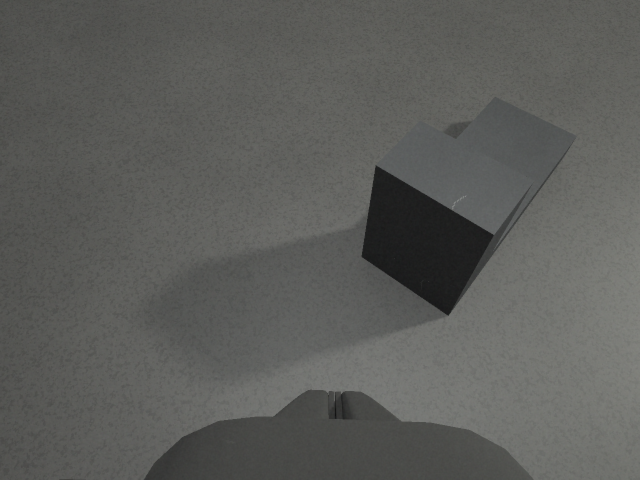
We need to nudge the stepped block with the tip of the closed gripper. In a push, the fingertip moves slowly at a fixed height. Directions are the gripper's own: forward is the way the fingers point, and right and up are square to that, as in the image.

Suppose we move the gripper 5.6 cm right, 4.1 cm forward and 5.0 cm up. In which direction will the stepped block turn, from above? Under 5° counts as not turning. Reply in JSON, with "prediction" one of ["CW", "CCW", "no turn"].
{"prediction": "CCW"}

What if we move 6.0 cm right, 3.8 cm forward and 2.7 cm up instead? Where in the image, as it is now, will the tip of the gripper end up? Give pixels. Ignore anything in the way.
(497, 293)

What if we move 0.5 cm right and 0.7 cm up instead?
(351, 380)
